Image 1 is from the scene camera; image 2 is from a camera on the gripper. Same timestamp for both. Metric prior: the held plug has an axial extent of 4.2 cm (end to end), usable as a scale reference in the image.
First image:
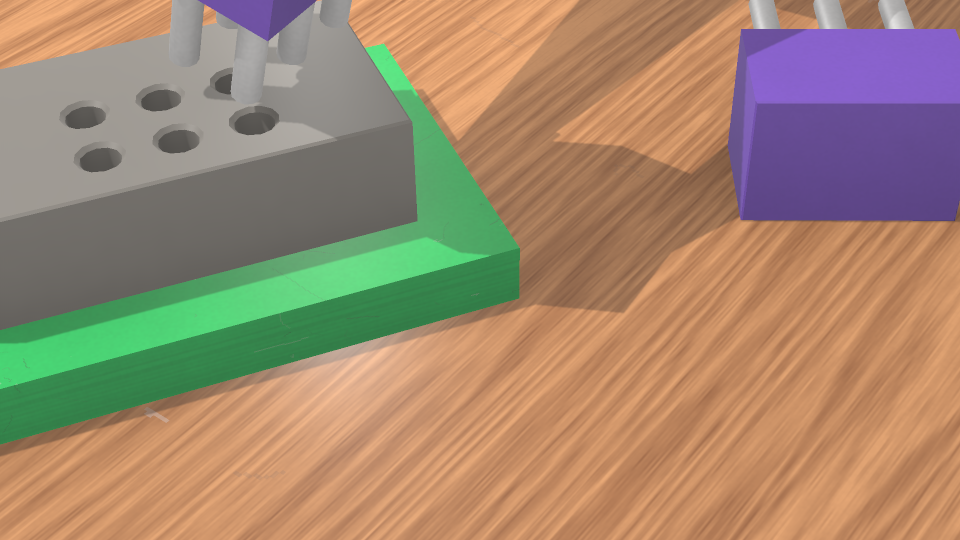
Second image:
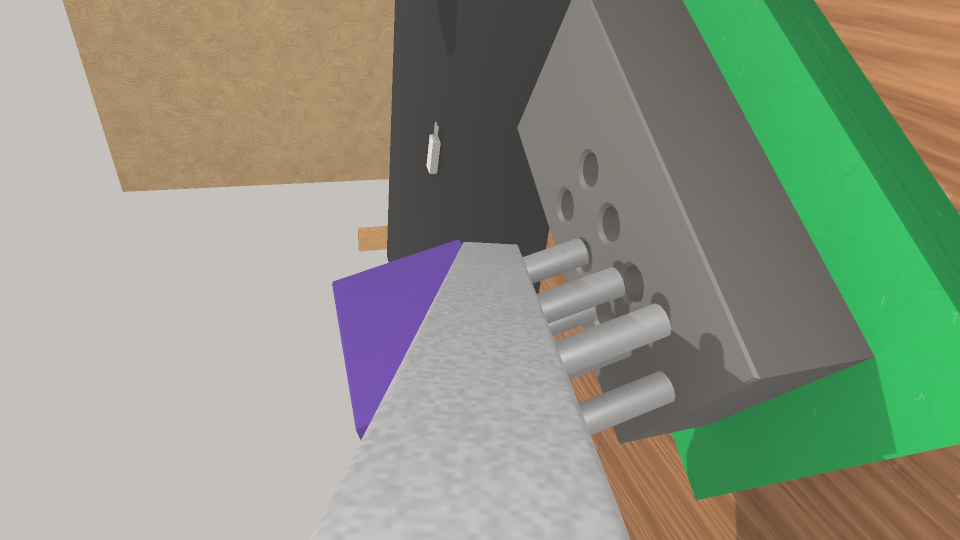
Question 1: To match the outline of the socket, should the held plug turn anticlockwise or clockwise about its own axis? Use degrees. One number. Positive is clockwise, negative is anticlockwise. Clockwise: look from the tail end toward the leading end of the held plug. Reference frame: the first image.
37.9
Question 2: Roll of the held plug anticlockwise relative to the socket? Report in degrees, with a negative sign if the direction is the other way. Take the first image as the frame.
37.9
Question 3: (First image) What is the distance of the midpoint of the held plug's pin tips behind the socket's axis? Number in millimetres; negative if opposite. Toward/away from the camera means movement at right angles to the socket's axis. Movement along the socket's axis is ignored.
11.4
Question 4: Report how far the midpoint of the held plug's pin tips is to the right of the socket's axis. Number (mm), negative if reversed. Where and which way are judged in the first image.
16.0
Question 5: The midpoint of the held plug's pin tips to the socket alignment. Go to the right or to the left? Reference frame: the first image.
Left
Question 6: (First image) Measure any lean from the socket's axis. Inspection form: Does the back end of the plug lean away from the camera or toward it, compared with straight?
The back end leans 11.5° toward the camera.
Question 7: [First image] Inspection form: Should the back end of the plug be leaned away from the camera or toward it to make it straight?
The back end should be leaned 11.5° away from the camera.
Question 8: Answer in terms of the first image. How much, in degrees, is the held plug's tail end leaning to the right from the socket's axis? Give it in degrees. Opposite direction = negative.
10.3
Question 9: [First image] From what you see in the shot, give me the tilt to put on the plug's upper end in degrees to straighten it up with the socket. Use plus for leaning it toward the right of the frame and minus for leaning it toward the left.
-10.3°
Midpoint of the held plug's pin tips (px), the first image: [260, 37]
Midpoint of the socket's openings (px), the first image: [169, 117]
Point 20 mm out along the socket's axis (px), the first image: [149, 5]
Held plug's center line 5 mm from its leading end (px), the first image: [263, 13]
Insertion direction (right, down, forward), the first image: [0.01, 0.76, 0.65]
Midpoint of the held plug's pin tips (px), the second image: [620, 313]
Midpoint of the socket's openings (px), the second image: [594, 241]
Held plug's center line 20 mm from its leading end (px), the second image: [504, 356]
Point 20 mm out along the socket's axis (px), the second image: [494, 250]
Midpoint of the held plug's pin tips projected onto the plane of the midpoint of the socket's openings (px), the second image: [649, 309]
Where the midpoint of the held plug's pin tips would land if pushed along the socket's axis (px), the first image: [264, 64]
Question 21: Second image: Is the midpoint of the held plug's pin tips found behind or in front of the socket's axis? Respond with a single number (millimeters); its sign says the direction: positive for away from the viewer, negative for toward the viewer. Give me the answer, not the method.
-15.0
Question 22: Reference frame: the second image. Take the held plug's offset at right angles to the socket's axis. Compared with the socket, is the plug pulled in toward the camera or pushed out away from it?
Pulled in
